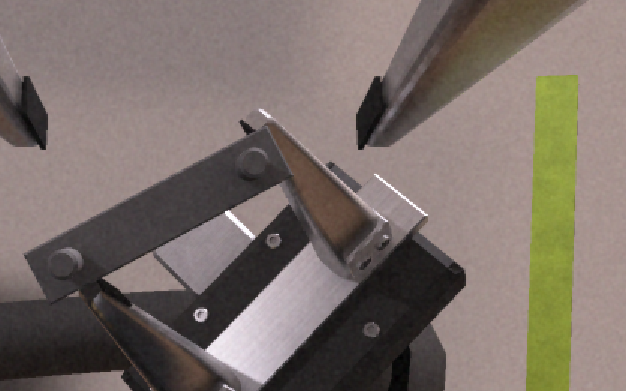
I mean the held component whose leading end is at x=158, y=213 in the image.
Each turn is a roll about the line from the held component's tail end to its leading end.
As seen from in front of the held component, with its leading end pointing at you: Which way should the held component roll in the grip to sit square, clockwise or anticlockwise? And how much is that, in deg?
Anticlockwise, 18°
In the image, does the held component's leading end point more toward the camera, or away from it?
Toward
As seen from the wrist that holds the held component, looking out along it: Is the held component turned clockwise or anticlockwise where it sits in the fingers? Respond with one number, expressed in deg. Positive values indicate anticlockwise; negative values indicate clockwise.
18
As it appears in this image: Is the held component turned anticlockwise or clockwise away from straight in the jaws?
Clockwise
